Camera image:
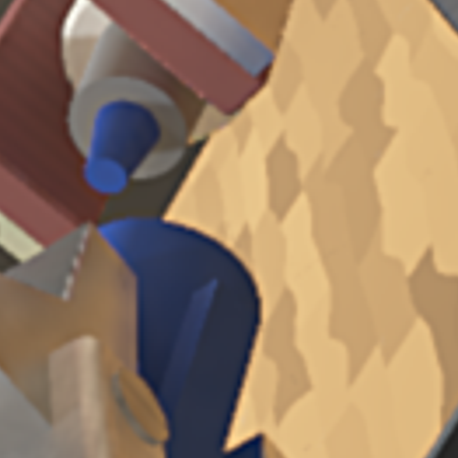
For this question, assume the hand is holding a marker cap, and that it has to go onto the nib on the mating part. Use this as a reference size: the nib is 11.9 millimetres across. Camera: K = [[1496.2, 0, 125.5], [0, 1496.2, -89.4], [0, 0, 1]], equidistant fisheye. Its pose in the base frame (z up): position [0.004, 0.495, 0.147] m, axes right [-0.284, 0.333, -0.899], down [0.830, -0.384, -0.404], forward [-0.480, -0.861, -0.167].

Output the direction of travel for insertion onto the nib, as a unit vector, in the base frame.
[-0.84, -0.50, -0.19]
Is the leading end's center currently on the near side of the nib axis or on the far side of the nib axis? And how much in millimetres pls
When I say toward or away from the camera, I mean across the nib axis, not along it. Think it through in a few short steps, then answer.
Leading end at (163, 295), nib at (106, 175)
Gap along the axis ≈ 9.9 mm
Pushed straight on, it lands at (190, 220)
Its miss has a component of 10.2 px to the far side
Scale that way ≈ 9.2 px/mm
Offset = 10.2 / 9.2 = 1.1 mm
So: Far side, 1.1 mm
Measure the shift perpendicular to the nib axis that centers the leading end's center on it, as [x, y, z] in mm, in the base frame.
[-1.2, -1.0, 7.9]
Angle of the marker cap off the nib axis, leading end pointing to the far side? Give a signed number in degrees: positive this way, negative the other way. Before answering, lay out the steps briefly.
If it were straight, the marker cap would be seen about 43° from end-on
It's seen about 43° from end-on
Its rear end leans 43 - 43 = 0°
So: 0
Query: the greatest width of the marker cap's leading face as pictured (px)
201 px
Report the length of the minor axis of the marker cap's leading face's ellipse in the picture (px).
147 px
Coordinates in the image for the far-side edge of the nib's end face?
(100, 191)
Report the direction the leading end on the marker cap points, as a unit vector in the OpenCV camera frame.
[0.25, -0.43, 0.87]
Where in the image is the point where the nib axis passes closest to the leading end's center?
(73, 248)
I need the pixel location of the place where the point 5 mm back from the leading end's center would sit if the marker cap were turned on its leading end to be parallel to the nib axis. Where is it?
(148, 337)
